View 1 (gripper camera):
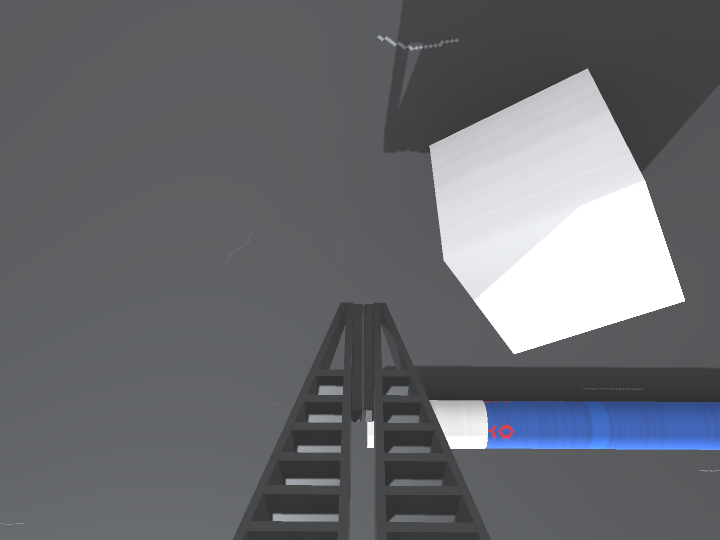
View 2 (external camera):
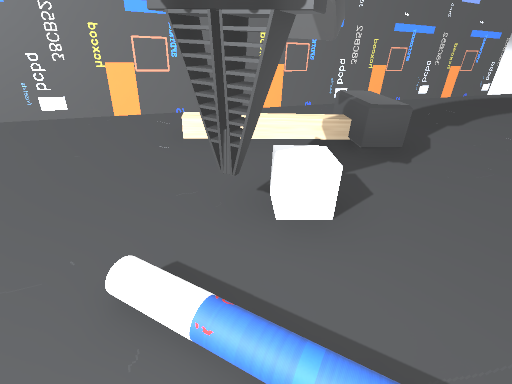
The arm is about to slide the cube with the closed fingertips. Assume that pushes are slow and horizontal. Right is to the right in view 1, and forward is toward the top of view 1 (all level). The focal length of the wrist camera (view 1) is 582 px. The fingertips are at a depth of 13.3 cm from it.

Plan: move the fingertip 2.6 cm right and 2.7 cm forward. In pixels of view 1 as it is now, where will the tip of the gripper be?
(496, 226)

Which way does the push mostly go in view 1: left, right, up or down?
right

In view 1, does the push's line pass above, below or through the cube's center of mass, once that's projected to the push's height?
Above it

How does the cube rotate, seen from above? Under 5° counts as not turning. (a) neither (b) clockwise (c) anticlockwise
b

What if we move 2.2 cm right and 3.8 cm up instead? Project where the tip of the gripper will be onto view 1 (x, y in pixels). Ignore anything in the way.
(481, 472)

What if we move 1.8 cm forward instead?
(363, 254)

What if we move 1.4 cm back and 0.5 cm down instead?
(363, 329)
